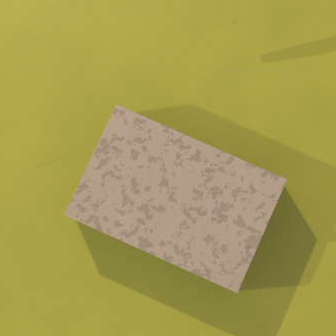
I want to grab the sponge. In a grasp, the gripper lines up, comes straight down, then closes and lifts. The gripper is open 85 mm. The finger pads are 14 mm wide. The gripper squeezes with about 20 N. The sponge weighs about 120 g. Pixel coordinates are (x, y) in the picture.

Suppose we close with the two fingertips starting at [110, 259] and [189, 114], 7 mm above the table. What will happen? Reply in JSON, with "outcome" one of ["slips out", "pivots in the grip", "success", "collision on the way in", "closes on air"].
{"outcome": "success"}
